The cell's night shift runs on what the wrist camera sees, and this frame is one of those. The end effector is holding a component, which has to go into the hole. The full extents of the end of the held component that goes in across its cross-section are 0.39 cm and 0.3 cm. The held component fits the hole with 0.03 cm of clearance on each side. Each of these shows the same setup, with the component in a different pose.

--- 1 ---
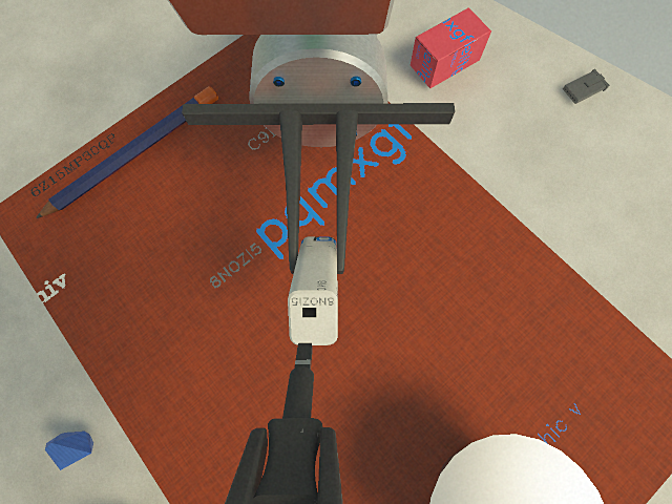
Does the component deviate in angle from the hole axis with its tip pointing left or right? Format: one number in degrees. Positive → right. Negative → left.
0
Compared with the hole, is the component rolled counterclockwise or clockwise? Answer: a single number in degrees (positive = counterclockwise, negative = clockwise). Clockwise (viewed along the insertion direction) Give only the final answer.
0
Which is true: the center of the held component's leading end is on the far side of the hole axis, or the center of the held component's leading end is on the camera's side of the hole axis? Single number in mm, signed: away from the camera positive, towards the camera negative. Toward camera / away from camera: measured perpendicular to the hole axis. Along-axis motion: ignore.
0
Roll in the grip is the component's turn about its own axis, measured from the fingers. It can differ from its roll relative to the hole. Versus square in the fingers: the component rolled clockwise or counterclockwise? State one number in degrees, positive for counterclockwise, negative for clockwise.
0
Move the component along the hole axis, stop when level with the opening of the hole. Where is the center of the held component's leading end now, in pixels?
(309, 312)
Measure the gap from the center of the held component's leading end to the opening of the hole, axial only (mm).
19

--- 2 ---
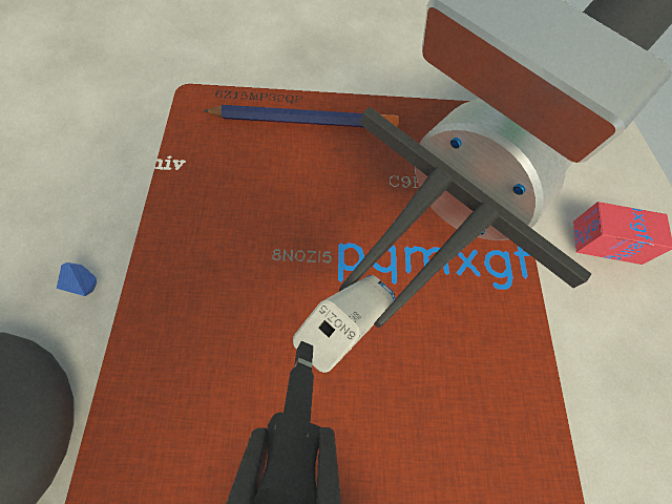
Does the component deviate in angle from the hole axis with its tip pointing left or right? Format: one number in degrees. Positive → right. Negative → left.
-19
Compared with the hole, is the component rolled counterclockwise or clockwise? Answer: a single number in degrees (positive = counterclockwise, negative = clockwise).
9
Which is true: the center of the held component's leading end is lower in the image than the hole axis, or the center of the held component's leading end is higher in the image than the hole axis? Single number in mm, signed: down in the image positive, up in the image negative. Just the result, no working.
1
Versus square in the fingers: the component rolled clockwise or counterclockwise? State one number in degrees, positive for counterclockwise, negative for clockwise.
-27
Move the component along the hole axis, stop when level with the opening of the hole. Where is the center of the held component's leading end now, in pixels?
(323, 332)
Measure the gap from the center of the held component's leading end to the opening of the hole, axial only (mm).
14

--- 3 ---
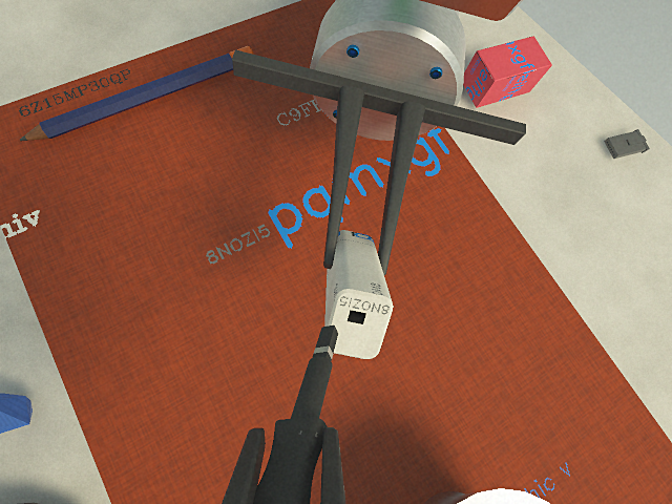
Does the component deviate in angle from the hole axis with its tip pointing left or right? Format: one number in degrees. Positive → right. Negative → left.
12
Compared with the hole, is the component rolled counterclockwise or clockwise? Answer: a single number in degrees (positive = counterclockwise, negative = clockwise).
33
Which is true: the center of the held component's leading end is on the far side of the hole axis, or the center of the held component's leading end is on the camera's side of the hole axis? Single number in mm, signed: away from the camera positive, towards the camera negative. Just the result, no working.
2
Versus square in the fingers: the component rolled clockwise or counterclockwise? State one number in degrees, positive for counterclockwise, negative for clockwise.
21
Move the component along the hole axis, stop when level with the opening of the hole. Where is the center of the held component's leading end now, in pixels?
(330, 326)
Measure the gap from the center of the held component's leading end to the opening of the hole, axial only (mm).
2

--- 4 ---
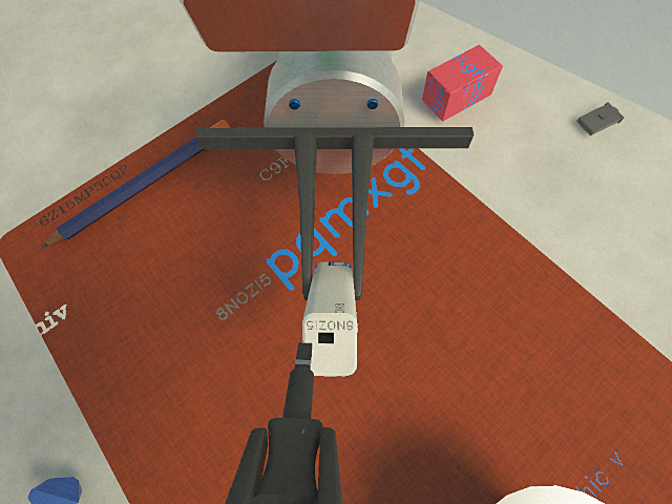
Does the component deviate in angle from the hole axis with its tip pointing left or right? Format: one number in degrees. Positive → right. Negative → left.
-2
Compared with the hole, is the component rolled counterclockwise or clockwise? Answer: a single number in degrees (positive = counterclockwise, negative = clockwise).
-3
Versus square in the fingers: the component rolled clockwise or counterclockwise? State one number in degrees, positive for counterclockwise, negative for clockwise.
-3
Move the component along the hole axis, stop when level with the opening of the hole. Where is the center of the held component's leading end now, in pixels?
(307, 337)
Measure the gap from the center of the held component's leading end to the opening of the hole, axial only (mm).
6
